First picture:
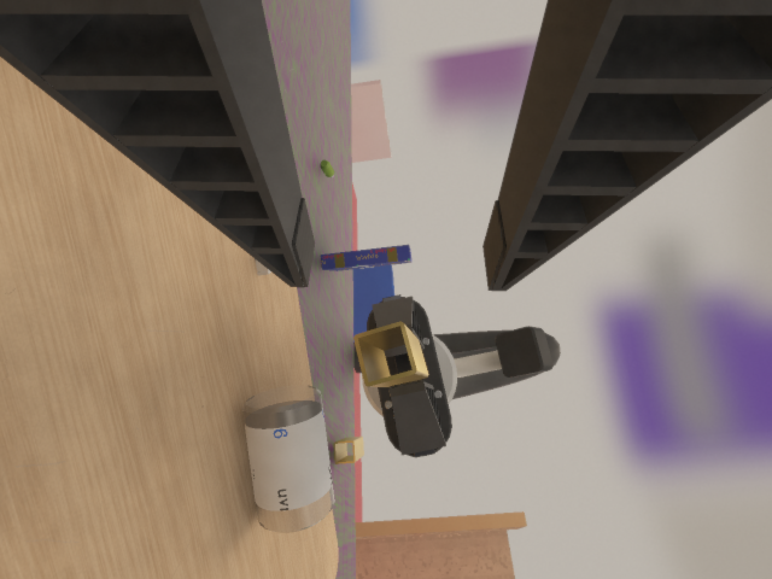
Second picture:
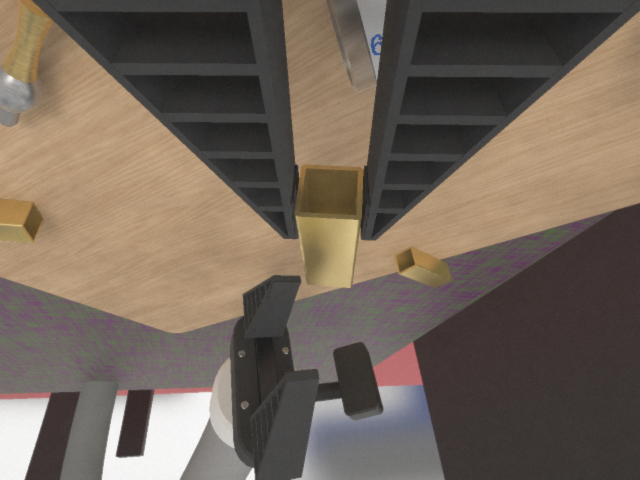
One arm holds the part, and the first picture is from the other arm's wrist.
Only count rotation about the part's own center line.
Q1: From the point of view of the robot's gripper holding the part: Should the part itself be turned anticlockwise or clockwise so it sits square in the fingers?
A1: Anticlockwise
